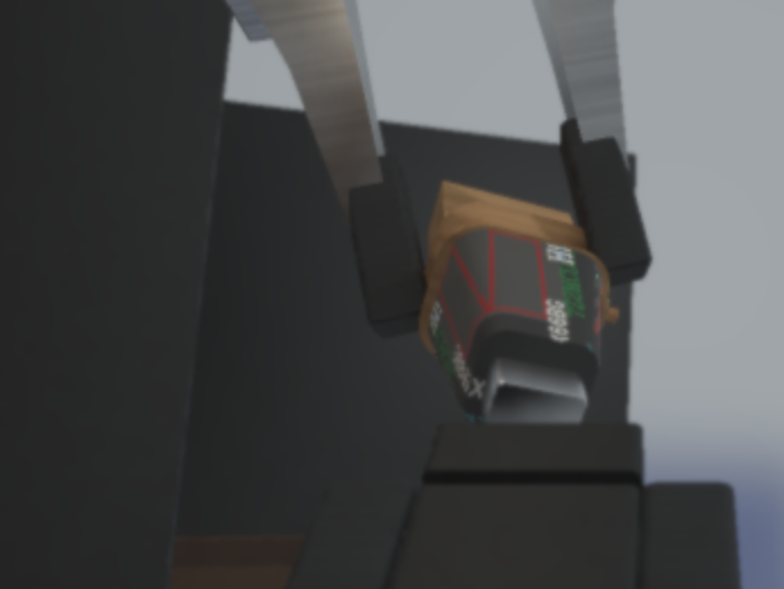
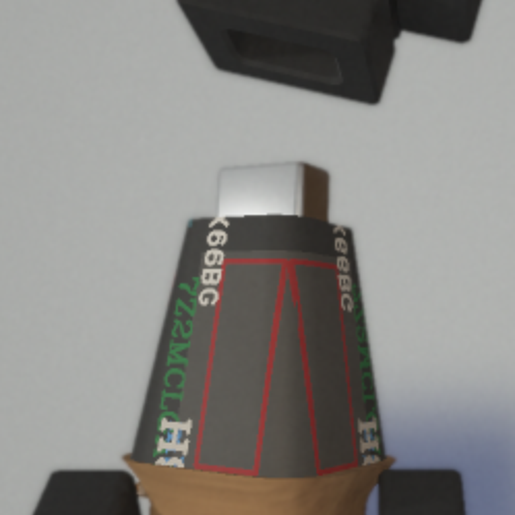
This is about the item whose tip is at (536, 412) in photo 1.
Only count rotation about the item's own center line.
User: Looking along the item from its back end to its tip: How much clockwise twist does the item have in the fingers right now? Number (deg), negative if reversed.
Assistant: -27
